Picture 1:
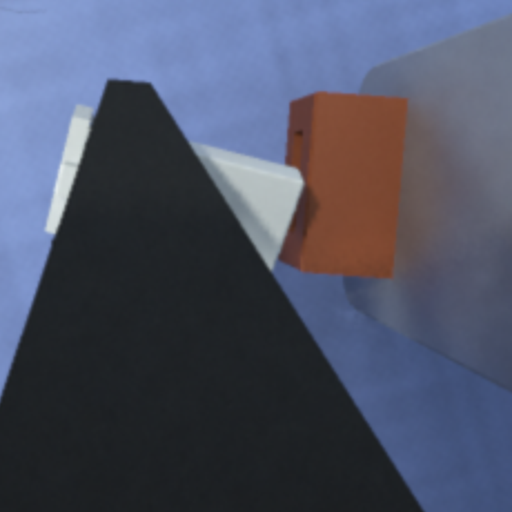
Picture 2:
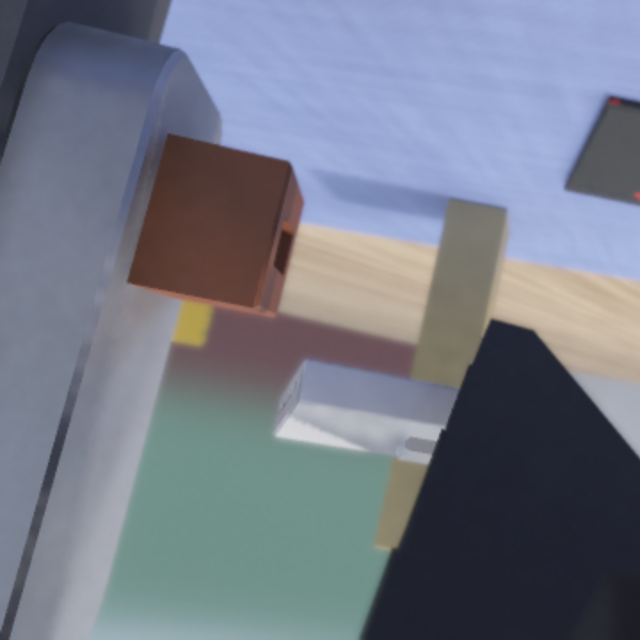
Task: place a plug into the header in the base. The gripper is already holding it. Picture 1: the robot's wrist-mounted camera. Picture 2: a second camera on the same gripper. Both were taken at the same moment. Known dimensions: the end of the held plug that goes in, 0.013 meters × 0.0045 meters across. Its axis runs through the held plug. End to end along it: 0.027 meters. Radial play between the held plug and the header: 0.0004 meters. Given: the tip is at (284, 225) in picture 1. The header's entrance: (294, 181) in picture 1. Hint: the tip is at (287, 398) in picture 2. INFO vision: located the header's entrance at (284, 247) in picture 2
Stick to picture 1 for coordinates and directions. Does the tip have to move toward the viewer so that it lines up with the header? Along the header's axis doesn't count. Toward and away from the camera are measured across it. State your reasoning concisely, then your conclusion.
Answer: Picture 1: tip at (284, 225), header at (294, 181)
Picture 2: tip at (287, 398), header at (284, 247)
Let g be the gap along the axis, d the offset away from picture 1's camera, and s the offset downward in picture 1
s ≈ 5.6 mm
In picture 1 it looks 0.7 mm out along the axis: 0.97 g + 0.23 d - 0.01 s = 0.7
In picture 2 it looks 14.7 mm across the axis (down is positive): -1.0 d - 0.08 s = 14.7
Solving: g = 4.4 mm, d = -15.1 mm
=> no
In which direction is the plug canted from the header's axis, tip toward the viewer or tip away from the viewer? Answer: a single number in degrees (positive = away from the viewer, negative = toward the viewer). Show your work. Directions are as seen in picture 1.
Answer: If it were straight, the plug would be seen about 77° from end-on
It's seen about 77° from end-on
Its rear end leans 77 - 77 = 0°
=> 0
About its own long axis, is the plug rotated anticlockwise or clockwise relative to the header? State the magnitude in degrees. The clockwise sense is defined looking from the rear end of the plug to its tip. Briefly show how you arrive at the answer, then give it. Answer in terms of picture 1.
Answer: Across its tip, its midline runs from (267, 272) to (302, 175)
Matched to the header, that would run from (270, 278) to (298, 171)
So it's rolled about 21° clockwise
=> 21 degrees clockwise
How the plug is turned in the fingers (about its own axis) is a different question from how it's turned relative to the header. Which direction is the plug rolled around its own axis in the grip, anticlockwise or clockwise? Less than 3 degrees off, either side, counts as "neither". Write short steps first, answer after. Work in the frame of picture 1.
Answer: Across its tip, its midline runs from (267, 272) to (302, 175)
Square in the fingers, that would run from (267, 255) to (304, 191)
So it's rolled about 29° anticlockwise
=> anticlockwise
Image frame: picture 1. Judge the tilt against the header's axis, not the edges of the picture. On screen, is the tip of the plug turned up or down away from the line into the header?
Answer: down
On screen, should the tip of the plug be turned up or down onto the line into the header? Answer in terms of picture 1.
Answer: up
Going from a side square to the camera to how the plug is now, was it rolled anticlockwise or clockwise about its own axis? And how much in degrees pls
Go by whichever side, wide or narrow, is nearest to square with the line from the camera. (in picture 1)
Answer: 21 degrees clockwise
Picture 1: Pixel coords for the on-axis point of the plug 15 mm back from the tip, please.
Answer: (161, 193)
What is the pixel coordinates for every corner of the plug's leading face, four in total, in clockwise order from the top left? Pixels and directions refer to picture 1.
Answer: (300, 168), (305, 182), (269, 281), (265, 264)
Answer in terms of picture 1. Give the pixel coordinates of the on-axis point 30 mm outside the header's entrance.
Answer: (73, 164)
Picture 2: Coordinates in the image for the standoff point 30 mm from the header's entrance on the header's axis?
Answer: (551, 304)
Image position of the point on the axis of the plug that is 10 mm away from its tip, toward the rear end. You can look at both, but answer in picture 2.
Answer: (384, 416)
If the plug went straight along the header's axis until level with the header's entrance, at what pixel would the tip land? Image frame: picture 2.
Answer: (243, 390)
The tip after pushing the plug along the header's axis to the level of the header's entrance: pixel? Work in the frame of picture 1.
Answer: (321, 227)
